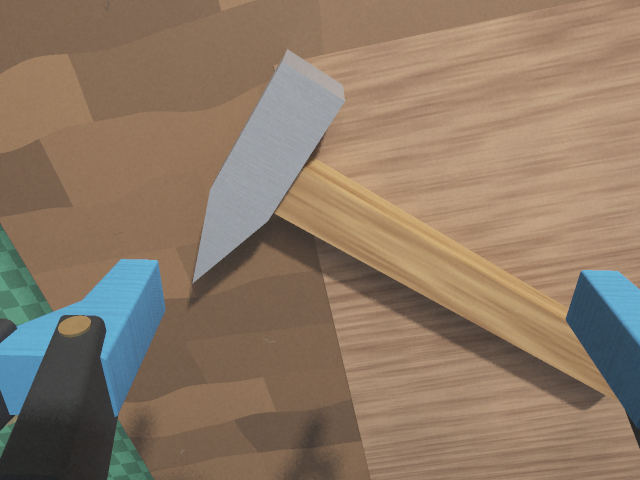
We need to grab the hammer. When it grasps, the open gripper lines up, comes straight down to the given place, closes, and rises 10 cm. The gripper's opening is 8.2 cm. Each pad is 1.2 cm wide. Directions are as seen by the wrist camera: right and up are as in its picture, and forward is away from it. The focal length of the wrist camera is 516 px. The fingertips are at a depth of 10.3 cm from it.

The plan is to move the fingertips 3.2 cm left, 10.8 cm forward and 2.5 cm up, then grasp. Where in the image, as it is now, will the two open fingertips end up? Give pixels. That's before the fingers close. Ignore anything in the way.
[164, 201] and [365, 206]

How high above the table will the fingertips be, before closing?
3.1 cm

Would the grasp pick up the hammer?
No

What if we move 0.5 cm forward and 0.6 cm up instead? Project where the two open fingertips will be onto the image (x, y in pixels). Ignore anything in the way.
[169, 257] and [561, 267]

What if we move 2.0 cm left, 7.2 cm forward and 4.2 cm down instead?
[167, 391] and [410, 397]

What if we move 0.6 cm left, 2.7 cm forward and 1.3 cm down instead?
[169, 327] and [495, 334]
